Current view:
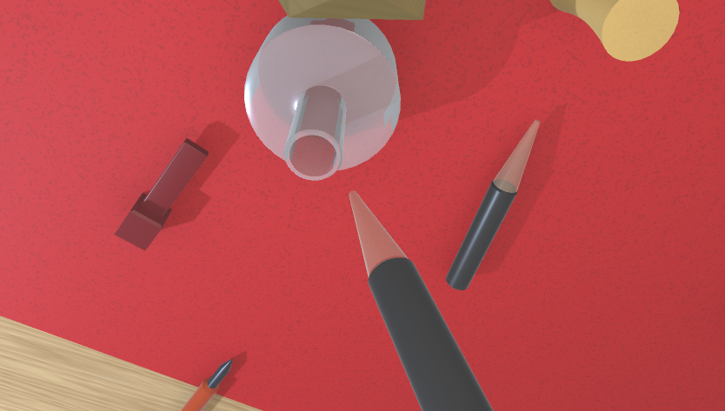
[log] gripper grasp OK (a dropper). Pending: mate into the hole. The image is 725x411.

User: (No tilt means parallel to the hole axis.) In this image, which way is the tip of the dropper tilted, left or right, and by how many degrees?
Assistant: Left, 18 degrees

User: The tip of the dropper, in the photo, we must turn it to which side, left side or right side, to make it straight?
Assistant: right

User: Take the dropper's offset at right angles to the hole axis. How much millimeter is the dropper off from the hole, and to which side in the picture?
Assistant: 11.2 mm to the right

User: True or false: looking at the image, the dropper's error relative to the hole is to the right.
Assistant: True

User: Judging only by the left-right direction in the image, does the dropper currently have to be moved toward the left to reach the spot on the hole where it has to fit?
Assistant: Yes

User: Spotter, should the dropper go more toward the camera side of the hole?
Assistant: Yes

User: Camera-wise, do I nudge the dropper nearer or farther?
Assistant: nearer

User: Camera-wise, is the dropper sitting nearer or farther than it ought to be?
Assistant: farther

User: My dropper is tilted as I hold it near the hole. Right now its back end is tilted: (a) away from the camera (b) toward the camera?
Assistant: a

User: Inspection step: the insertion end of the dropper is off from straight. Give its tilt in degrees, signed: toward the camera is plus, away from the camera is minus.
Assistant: 2°
